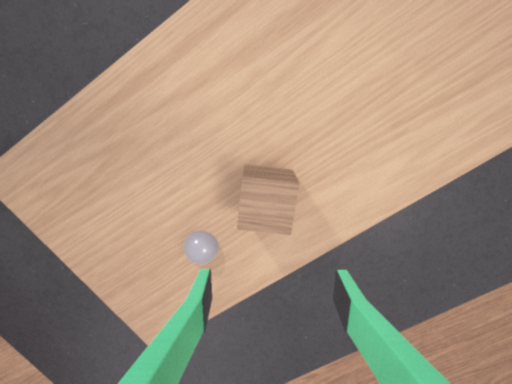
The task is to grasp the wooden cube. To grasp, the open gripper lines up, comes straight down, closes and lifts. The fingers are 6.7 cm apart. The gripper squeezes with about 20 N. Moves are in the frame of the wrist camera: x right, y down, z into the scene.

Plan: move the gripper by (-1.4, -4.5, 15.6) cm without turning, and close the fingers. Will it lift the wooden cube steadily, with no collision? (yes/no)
no

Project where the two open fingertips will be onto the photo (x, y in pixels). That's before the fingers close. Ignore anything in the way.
(220, 196) and (282, 197)

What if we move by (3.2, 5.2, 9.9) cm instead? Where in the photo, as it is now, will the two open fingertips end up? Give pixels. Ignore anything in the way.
(264, 307) and (339, 308)
